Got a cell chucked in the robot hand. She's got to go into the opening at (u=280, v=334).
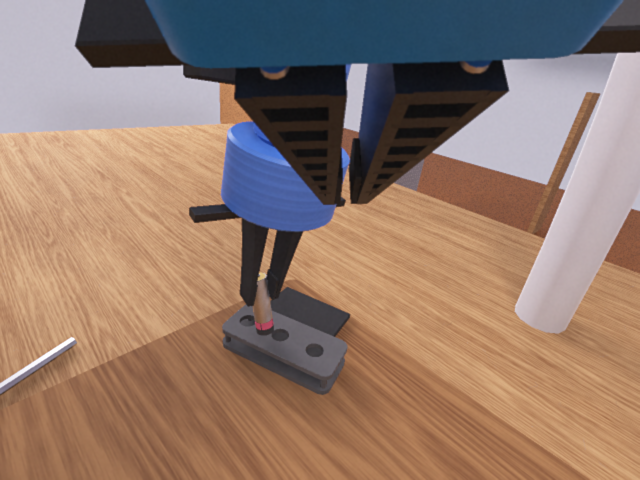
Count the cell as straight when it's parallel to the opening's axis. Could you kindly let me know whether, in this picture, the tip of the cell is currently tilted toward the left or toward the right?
The tip is tilted toward the right.
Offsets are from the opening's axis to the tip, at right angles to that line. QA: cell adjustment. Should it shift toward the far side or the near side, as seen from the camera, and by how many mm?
Far side, 3 mm
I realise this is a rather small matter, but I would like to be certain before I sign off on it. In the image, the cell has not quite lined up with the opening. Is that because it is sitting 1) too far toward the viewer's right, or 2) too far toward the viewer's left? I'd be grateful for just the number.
2
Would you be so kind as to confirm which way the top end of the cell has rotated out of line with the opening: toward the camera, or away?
Away
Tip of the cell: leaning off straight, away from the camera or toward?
Toward
